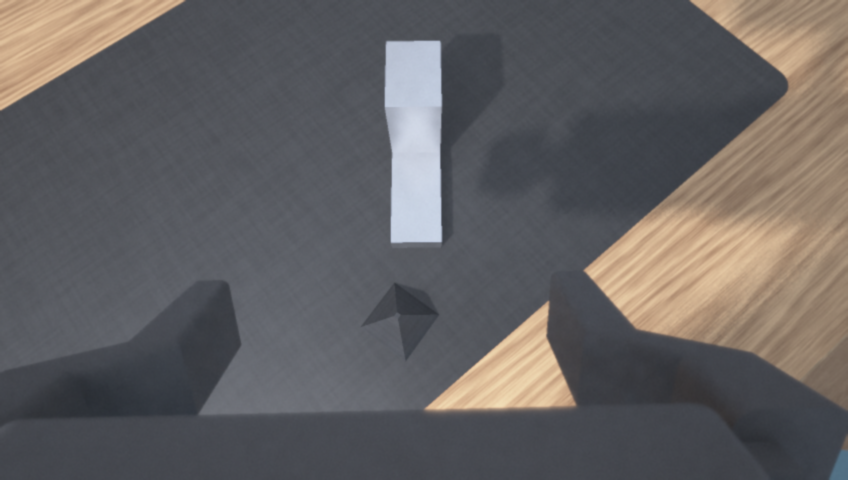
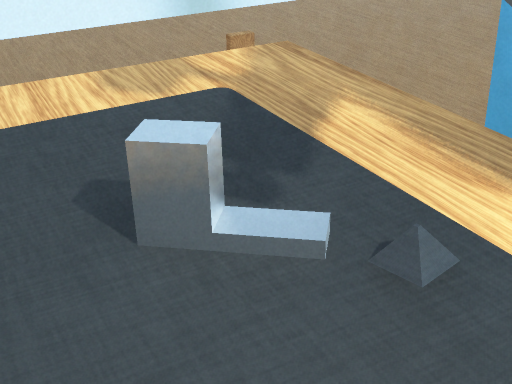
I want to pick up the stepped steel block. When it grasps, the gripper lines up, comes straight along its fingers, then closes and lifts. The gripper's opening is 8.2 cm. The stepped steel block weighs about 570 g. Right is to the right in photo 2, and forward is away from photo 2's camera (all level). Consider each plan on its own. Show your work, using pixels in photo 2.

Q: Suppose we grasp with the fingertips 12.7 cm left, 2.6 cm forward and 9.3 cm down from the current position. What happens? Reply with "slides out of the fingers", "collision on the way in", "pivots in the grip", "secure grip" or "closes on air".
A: Open fingertips: (151, 212) and (196, 139)
Their height above the table: 3.5 cm
Way in: clear.
The fingers overlap it by 2.9 cm from their tips.
Width at the pads: 2.6 cm
Once gripped, the pads press on it head-on.
Weight: about 570 g
Center of mass: (197, 194)
The pads can hold that.
Answer: secure grip

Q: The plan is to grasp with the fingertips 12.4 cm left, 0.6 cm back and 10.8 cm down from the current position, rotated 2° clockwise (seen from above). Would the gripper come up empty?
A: Open fingertips: (148, 282) and (202, 190)
Their height above the table: 2.0 cm
Way in: a finger hits the stepped steel block at (220, 137).
Answer: Yes

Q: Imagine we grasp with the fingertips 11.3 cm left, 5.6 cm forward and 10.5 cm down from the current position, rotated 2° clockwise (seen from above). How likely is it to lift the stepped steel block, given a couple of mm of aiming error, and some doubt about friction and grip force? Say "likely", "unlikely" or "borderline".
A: Open fingertips: (190, 203) and (229, 137)
Their height above the table: 2.3 cm
Way in: a finger hits the stepped steel block at (206, 151).
Answer: unlikely

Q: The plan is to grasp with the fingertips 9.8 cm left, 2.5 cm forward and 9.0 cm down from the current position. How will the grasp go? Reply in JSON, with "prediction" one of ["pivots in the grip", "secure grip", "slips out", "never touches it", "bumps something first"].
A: Open fingertips: (219, 203) and (252, 131)
Their height above the table: 3.9 cm
Way in: clear.
Between the pads: nothing. They close 0.2 cm to the side of it.
Answer: {"prediction": "never touches it"}
